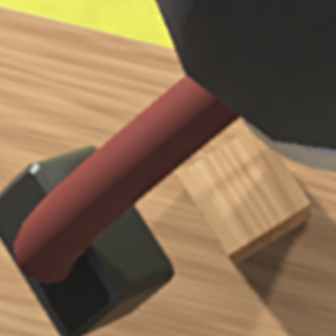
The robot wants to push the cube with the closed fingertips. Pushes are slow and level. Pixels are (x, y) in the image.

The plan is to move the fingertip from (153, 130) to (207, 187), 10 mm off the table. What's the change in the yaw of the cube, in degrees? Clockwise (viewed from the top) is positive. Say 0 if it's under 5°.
-20
